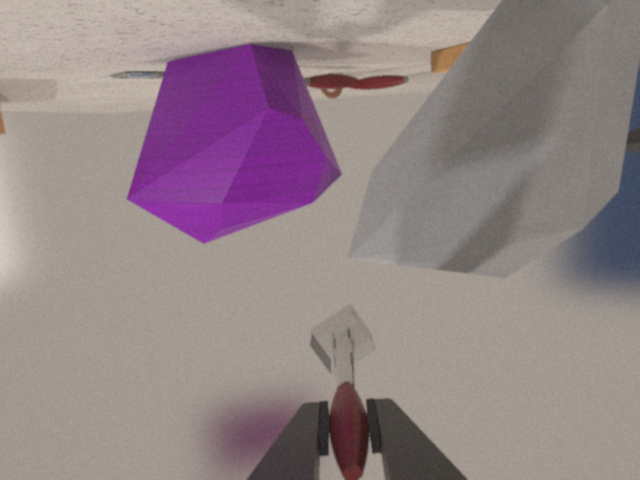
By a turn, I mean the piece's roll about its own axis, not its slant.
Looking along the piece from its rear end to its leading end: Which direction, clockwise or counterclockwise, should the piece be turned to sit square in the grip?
Clockwise

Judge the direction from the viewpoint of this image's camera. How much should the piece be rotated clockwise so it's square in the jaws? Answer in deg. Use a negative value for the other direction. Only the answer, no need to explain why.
31

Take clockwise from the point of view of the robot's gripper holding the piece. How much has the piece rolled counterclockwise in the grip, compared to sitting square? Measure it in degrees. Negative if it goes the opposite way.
31
